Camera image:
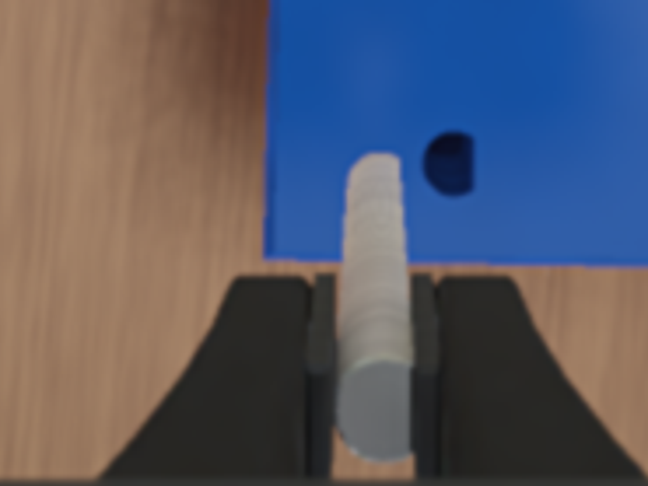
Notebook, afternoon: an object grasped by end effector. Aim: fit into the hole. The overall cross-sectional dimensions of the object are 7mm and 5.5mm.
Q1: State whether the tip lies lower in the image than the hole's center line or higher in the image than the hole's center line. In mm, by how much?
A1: higher, 2.7 mm
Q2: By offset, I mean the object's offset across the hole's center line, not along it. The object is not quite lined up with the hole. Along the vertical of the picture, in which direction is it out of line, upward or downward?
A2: Upward
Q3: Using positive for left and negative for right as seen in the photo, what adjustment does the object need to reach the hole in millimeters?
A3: -9.3 mm
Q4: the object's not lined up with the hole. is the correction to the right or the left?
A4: to the right
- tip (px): [380, 185]
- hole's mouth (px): [454, 163]
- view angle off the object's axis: 14°
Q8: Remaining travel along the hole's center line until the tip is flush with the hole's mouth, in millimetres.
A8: Hard to tell when looking along the axis: probably 15 to 35 mm. A look from the side would settle it.
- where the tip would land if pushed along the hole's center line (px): [379, 141]
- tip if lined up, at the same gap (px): [465, 211]
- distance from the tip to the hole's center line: 9.6 mm
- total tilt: 0°
